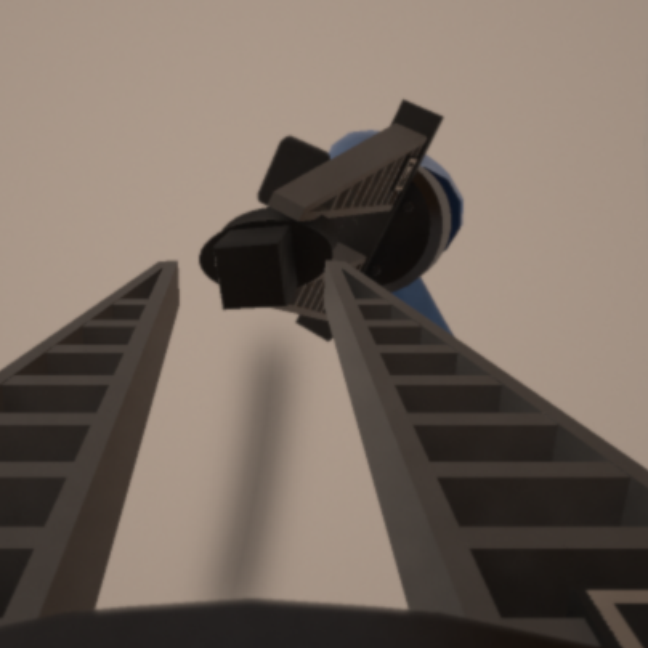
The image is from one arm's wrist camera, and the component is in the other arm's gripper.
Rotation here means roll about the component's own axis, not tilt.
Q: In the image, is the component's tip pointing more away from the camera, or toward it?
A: toward
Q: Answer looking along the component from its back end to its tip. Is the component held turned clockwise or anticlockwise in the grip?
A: clockwise
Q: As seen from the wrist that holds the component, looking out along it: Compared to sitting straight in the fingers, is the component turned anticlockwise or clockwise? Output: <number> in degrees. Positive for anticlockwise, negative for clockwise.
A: -30.5
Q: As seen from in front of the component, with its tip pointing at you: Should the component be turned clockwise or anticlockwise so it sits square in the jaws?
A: clockwise
